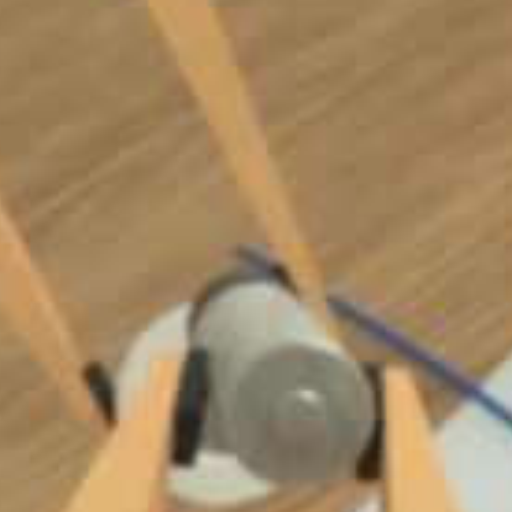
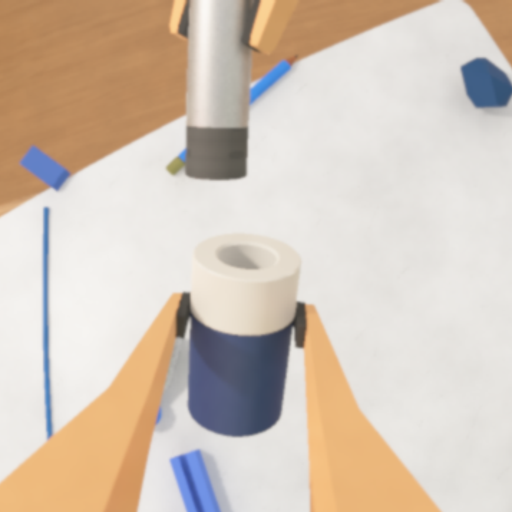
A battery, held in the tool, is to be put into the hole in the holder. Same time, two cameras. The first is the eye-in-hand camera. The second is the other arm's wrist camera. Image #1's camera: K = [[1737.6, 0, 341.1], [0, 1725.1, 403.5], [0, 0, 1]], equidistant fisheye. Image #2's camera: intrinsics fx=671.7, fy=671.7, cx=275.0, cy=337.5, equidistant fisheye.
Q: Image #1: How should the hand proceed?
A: Swing the battery's tail end 8 degrees to the left and 8 degrees toward the top of the picture, pivoting on its tip. Move the battery 4.3 mm to the left and 10.8 mm toward the bottom of the picture. Then slide it straight in.
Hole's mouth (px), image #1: (218, 403)
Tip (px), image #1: (245, 327)
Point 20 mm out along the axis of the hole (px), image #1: (211, 414)
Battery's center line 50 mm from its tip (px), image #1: (298, 415)
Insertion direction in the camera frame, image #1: [-0.02, -0.07, 1.00]
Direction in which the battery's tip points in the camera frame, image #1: [-0.15, -0.21, 0.97]
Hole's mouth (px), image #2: (247, 254)
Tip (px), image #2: (215, 176)
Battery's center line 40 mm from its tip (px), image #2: (222, 3)
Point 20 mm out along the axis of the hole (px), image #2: (253, 181)
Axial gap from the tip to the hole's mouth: 23.0 mm
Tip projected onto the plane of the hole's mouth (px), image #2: (210, 265)
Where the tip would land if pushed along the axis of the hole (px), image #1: (250, 323)
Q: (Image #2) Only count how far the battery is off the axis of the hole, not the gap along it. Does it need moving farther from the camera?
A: Yes.
